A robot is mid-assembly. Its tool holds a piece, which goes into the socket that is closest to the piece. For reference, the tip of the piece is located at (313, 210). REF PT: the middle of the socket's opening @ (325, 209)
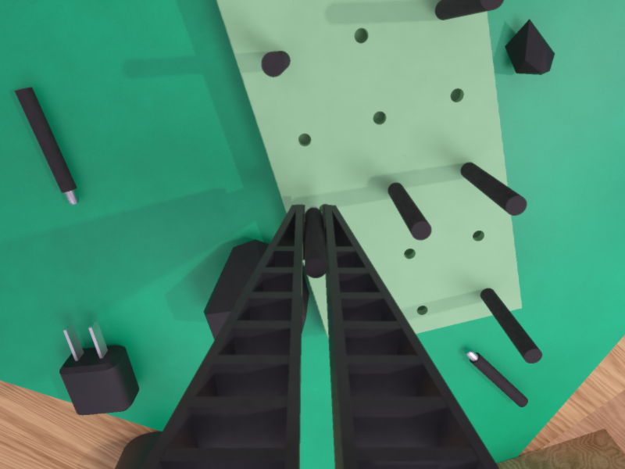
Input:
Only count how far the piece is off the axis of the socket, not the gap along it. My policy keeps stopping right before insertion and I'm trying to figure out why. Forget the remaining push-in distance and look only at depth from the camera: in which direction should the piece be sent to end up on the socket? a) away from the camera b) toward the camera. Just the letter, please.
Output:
a
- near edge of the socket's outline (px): (324, 203)
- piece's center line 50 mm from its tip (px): (315, 267)
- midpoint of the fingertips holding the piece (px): (313, 221)
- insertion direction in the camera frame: [-0.01, -0.39, 0.92]
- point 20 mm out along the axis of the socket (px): (327, 227)
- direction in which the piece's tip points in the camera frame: [-0.01, -0.39, 0.92]
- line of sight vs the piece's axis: 20°
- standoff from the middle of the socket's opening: 9.2 mm
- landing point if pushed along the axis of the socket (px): (312, 202)
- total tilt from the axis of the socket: 0°
